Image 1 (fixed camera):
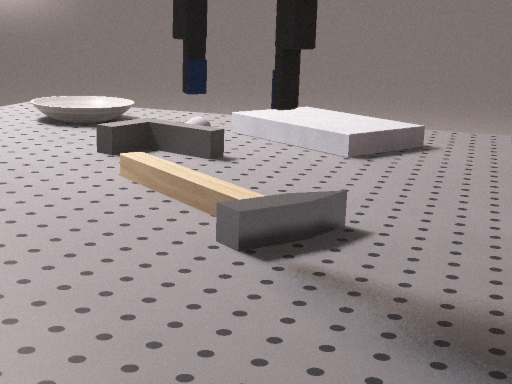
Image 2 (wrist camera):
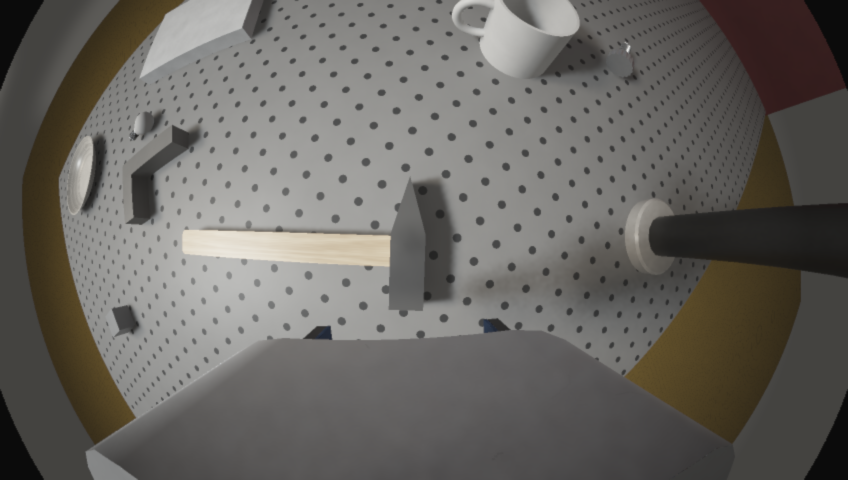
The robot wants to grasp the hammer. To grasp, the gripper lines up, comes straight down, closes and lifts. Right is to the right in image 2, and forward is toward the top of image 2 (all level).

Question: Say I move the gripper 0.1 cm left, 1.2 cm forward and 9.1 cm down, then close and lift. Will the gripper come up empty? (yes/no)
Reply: no

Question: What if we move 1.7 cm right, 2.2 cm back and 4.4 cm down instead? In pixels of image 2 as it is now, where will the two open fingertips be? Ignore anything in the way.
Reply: [372, 347] and [489, 339]

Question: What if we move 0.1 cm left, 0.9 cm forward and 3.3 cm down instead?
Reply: [343, 309] and [470, 303]

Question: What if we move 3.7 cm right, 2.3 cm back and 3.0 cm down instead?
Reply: [399, 355] and [521, 344]

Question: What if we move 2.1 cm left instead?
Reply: [299, 335] and [447, 332]

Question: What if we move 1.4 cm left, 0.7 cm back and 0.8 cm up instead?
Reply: [307, 352] and [462, 349]

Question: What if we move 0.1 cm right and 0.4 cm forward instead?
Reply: [333, 332] and [484, 325]

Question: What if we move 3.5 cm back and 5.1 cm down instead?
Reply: [353, 357] and [465, 353]

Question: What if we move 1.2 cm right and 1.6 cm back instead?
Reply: [354, 364] and [501, 354]
